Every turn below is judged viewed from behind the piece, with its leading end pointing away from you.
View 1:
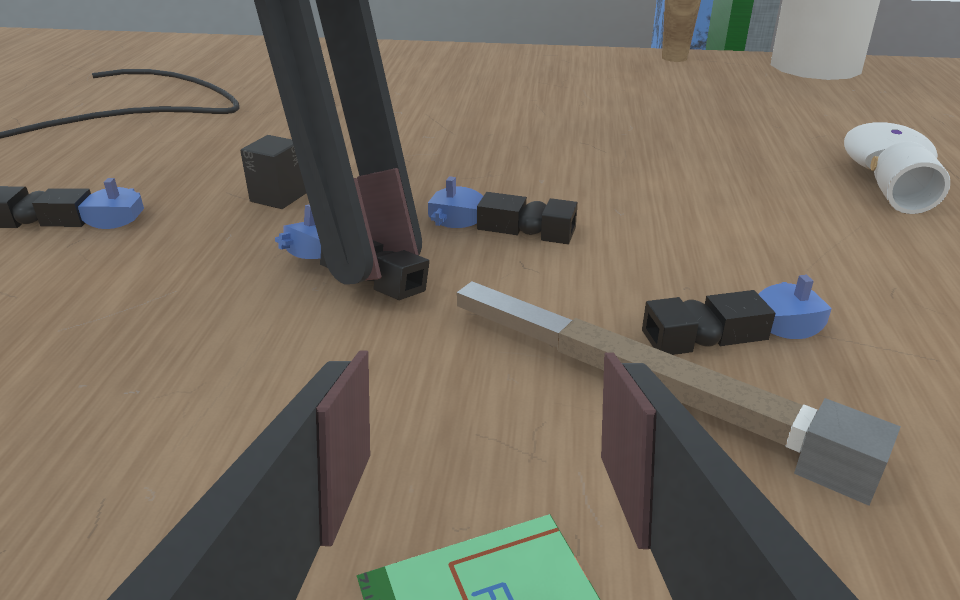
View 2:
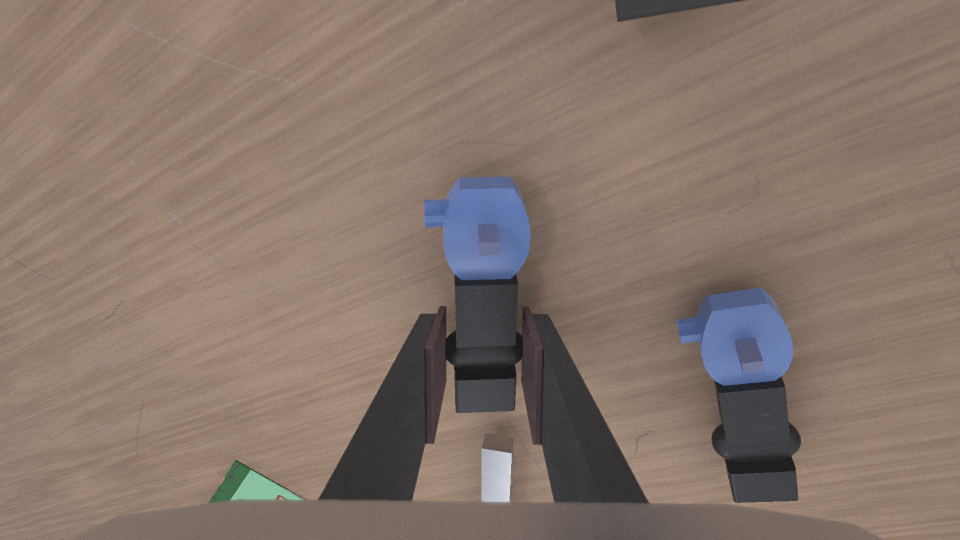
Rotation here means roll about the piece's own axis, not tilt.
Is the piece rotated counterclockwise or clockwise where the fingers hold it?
Counterclockwise
